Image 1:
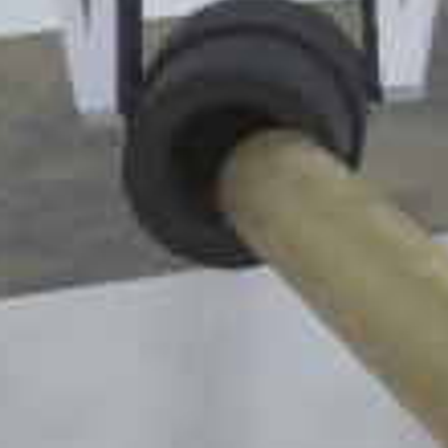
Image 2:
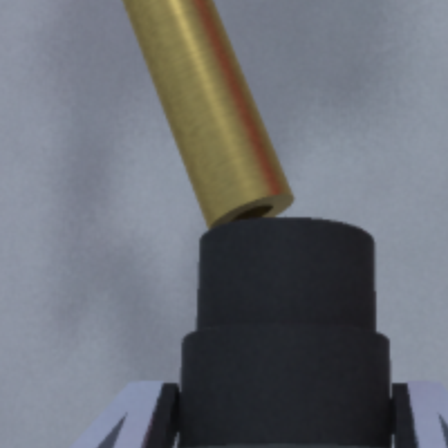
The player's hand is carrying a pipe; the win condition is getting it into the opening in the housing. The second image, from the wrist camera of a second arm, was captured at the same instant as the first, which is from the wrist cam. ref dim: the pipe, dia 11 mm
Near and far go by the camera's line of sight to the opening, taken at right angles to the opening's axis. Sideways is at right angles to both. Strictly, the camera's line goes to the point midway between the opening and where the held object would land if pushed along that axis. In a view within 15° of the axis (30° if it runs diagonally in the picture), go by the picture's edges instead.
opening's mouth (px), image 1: (231, 170)
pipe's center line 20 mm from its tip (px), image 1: (341, 246)
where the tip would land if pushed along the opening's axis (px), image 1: (278, 174)
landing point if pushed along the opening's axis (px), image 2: (251, 241)
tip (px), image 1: (275, 185)
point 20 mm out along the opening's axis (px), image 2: (289, 82)
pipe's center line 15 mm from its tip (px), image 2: (209, 106)
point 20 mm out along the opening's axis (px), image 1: (203, 244)
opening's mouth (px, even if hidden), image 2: (287, 239)

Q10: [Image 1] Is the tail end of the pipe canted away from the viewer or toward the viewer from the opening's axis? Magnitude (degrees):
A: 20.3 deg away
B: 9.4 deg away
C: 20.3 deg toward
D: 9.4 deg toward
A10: D

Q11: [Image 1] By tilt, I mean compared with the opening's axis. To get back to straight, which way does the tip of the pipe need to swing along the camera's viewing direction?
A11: Toward the camera

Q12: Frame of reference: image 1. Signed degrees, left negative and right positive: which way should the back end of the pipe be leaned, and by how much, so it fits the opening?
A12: -20.0°
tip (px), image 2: (251, 214)
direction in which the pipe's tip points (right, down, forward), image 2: [0.37, 0.86, -0.34]
